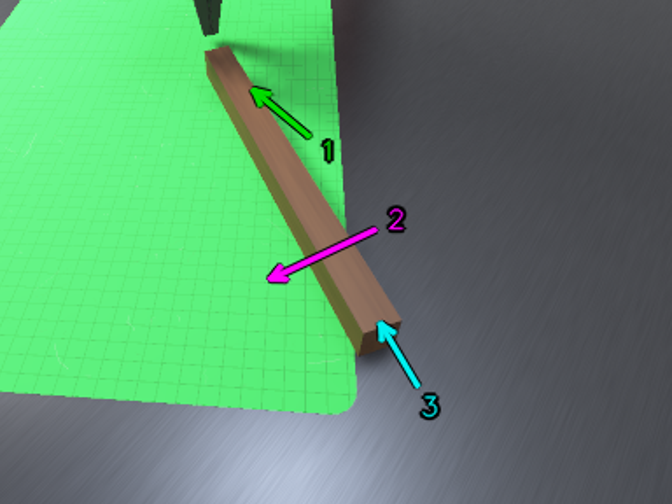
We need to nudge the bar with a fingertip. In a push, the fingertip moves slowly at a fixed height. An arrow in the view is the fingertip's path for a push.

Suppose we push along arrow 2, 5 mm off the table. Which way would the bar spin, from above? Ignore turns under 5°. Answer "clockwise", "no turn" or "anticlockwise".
clockwise
